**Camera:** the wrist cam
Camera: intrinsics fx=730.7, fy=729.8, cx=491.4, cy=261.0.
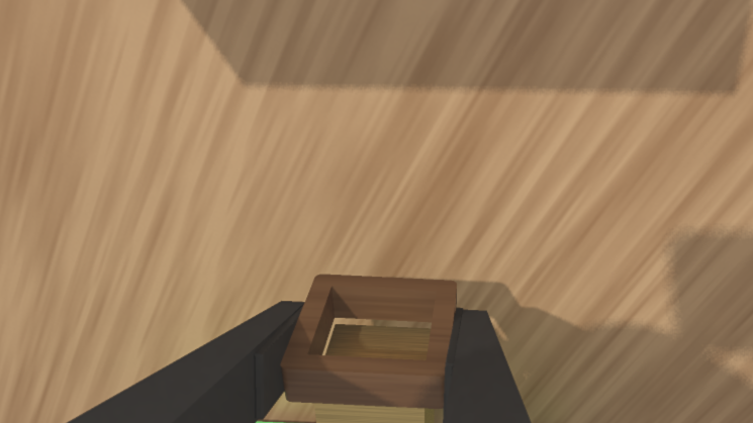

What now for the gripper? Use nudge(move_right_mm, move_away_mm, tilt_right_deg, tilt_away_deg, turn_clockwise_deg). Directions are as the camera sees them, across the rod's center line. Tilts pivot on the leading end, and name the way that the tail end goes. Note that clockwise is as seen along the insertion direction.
nudge(-0.2, 0.0, 0, 0, 0)
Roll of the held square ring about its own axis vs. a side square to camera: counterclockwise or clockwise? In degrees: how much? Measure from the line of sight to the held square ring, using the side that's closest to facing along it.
11 degrees clockwise
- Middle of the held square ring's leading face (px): (377, 353)
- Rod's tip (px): (377, 358)
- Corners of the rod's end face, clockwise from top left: (335, 323), (434, 328), (424, 398), (312, 393)
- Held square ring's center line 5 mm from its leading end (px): (376, 334)
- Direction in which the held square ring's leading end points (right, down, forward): [-0.04, 0.83, 0.55]
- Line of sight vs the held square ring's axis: 49 degrees
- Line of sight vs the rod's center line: 49 degrees
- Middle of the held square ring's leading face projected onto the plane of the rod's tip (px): (378, 359)
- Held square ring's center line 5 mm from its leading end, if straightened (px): (376, 334)
